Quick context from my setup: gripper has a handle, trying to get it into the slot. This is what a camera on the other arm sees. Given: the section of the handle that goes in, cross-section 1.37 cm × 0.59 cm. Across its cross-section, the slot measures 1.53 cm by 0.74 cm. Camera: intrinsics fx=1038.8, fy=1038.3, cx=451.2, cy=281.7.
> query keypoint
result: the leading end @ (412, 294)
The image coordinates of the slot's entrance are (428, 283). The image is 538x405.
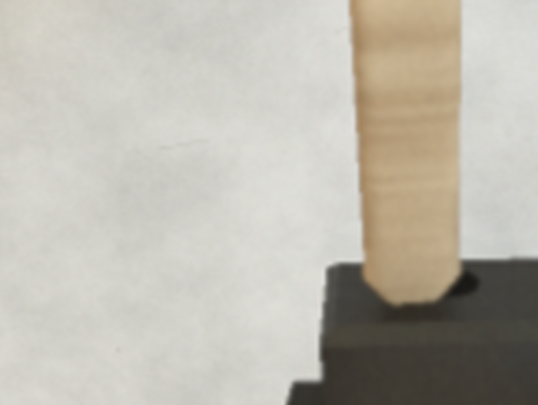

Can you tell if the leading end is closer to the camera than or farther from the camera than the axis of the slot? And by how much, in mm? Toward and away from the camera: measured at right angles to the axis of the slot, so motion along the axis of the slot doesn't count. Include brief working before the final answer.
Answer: Leading end at (412, 294), slot at (428, 283)
Gap along the axis ≈ 0.2 mm
Pushed straight in, it lands at (412, 296)
Its miss has a component of 12.2 px closer to the camera
Scale that way ≈ 3.77 px/mm
Offset = 12.2 / 3.77 = 3.2 mm
Answer: Closer, 3.2 mm
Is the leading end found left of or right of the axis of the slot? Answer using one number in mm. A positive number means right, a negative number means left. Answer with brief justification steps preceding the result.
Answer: Leading end at (412, 294), slot at (428, 283)
Gap along the axis ≈ 0.2 mm
Pushed straight in, it lands at (412, 296)
Its miss has a component of 16.4 px left
Scale that way ≈ 6.81 px/mm
Offset = 16.4 / 6.81 = 2.4 mm
Answer: -2.4
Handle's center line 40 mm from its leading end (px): (406, 30)
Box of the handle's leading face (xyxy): [384, 286, 440, 303]
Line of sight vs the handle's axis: 55 degrees
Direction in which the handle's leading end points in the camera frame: [0.00, 0.82, 0.57]
